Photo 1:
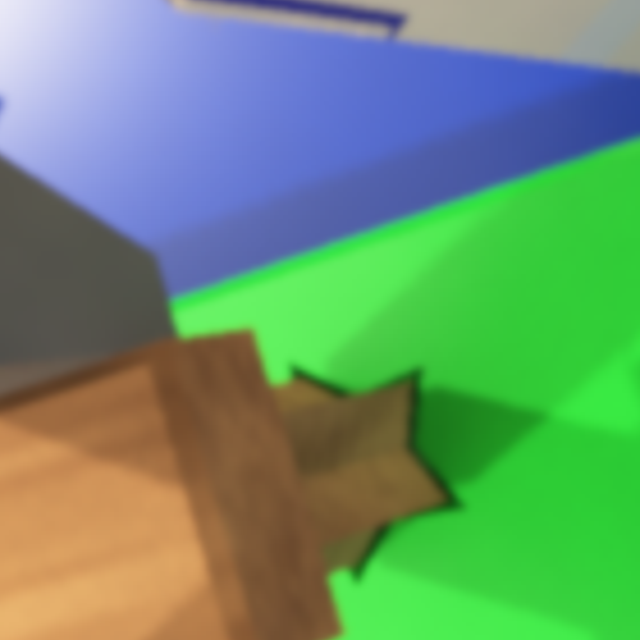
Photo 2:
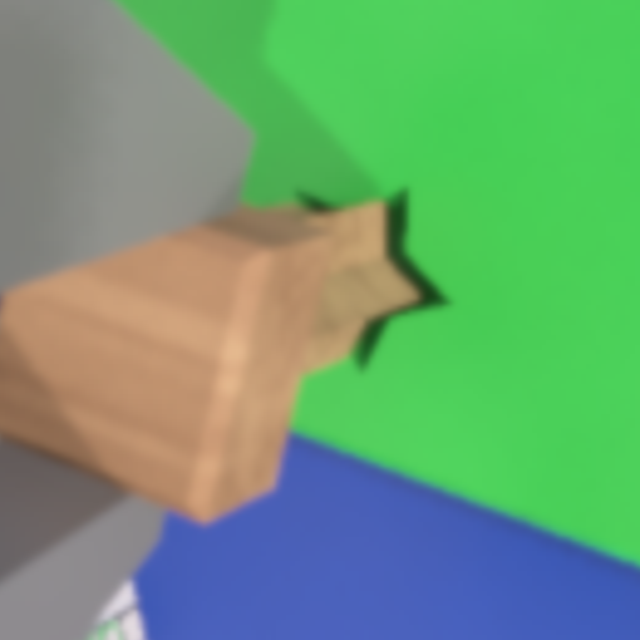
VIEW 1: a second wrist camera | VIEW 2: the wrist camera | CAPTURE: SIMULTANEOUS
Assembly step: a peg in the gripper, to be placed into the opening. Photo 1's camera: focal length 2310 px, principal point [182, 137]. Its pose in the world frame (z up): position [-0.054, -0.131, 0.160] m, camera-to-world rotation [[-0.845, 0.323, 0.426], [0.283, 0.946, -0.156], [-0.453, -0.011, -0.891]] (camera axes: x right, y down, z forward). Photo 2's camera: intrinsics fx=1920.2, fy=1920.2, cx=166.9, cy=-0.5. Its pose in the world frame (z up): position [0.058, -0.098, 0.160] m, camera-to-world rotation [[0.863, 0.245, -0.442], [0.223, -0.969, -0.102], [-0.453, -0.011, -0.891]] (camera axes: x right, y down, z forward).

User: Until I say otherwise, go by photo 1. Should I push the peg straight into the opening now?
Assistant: Not yet. Shift the peg 0.6 mm further from the camera. Then guide it straight in.
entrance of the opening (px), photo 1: [355, 463]
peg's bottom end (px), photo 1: [355, 463]
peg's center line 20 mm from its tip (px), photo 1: [222, 502]
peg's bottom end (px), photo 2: [341, 271]
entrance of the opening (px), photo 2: [356, 271]
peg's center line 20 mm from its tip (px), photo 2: [234, 304]
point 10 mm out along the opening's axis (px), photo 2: [307, 286]
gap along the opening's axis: 1.5 mm
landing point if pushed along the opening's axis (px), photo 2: [348, 269]
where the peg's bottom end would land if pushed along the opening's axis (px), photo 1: [363, 460]
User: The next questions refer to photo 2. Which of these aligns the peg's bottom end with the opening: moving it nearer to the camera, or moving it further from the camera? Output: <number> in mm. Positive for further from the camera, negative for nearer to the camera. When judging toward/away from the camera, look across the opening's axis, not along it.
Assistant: -0.5
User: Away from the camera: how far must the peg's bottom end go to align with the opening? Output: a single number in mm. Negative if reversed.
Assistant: -0.5
